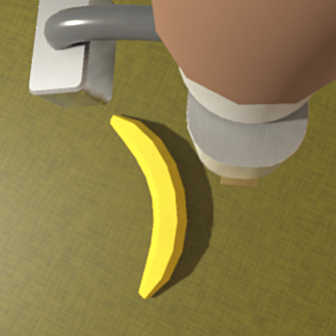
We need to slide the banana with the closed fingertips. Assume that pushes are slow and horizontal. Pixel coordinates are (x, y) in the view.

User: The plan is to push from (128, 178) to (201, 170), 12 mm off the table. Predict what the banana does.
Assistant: It slides, and turns clockwise by about 40° (seen from above).
